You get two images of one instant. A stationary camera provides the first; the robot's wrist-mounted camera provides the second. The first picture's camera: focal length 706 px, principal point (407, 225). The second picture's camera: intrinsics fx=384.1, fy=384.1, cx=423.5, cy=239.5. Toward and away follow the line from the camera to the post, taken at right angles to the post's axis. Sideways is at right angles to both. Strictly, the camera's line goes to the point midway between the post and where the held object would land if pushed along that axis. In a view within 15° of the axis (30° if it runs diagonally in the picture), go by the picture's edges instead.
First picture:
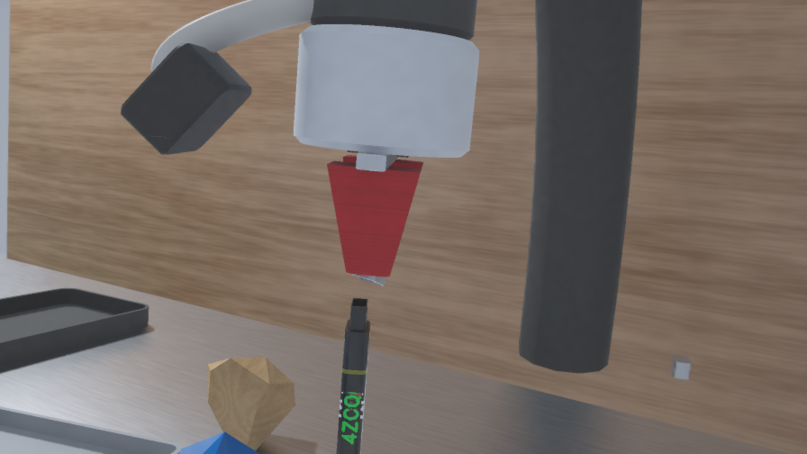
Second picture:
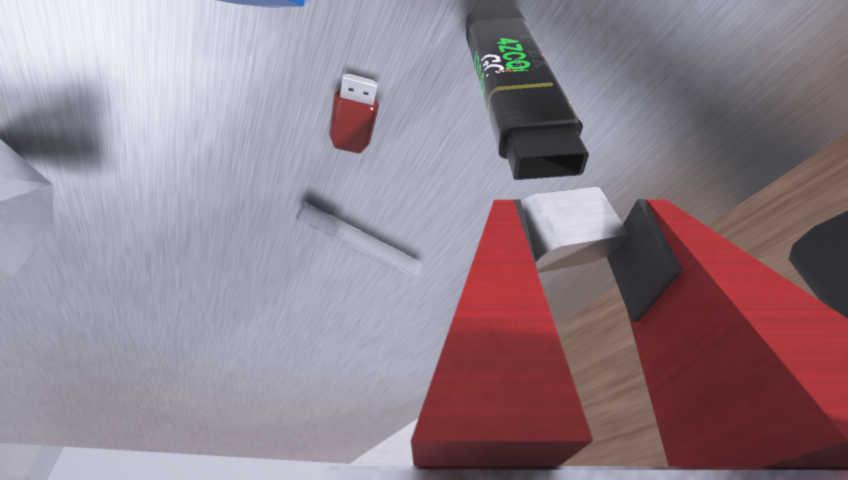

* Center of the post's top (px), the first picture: (359, 302)
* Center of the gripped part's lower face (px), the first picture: (367, 280)
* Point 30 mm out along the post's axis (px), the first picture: (364, 235)
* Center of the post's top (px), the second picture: (550, 166)
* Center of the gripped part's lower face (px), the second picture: (552, 206)
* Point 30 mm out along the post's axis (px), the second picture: (591, 268)
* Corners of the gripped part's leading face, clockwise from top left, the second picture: (522, 194), (606, 185), (576, 216), (499, 226)
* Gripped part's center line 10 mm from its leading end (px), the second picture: (573, 244)
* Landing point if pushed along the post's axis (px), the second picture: (540, 175)
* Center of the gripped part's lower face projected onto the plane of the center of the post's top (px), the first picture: (365, 303)

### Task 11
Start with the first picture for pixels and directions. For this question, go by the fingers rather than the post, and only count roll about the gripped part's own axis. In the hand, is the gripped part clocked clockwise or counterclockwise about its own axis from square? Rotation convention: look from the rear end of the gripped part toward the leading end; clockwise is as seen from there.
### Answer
Clockwise

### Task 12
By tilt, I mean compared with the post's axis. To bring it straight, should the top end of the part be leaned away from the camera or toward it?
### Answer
Lean it 14 degrees toward the camera.

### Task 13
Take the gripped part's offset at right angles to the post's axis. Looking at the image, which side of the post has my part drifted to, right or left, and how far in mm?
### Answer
Right, 2.6 mm

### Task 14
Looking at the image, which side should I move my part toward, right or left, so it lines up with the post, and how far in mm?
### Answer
Left, 2.6 mm

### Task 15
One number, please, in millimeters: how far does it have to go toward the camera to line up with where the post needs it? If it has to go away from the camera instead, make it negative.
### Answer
-1.8 mm

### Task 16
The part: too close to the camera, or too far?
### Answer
Too close

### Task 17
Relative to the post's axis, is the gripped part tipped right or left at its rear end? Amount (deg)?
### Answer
Right, 14 degrees

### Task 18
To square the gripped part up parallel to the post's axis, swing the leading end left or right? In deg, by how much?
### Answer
Right, 14 degrees

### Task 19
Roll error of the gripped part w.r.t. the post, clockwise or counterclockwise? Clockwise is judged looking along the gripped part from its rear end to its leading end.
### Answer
Clockwise

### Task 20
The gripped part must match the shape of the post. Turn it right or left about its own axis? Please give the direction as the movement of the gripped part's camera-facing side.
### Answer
Right

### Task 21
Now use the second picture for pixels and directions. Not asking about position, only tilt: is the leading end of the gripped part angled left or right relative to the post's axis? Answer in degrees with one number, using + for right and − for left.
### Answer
-7

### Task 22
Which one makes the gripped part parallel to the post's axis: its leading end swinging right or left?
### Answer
Right

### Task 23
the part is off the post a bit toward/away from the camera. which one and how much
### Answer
away, 1.6 mm
